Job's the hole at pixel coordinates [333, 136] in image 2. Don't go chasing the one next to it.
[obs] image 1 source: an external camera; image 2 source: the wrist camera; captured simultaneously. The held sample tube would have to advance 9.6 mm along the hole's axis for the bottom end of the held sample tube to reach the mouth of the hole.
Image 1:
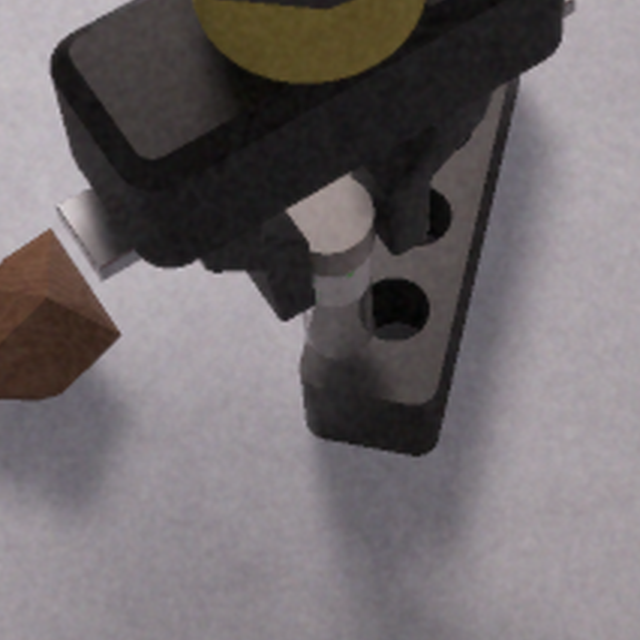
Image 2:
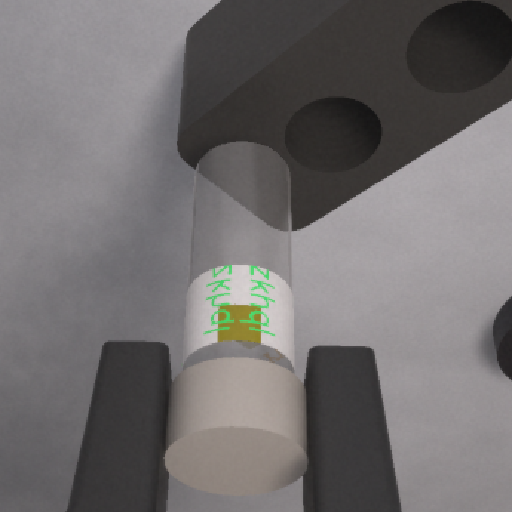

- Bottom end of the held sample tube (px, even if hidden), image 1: (339,328)
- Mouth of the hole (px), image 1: (394,309)
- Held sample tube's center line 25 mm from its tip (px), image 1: (334,282)
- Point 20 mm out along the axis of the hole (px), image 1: (392,272)
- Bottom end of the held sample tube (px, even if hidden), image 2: (242,174)
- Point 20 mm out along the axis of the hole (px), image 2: (337,213)
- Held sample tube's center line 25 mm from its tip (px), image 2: (240,279)
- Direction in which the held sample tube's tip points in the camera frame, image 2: [0.02, -0.83, 0.56]
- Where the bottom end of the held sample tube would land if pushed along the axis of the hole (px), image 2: (243,138)
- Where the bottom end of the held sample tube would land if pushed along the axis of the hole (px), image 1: (340,345)
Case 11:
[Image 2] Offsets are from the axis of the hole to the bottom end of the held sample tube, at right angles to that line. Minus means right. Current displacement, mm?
17 mm
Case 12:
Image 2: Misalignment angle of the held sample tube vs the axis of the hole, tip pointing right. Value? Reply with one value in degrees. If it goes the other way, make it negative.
0
